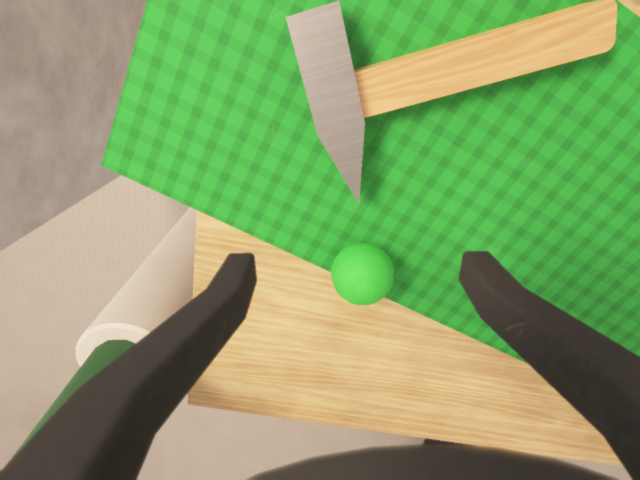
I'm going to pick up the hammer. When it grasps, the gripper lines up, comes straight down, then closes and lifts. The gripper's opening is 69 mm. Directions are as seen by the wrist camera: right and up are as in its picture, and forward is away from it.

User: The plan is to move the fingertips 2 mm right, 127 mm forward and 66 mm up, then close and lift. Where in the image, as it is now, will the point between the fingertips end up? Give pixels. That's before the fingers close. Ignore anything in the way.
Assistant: (342, 154)

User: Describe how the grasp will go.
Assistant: It swings in the fingers, since they grip too far from its center of mass.
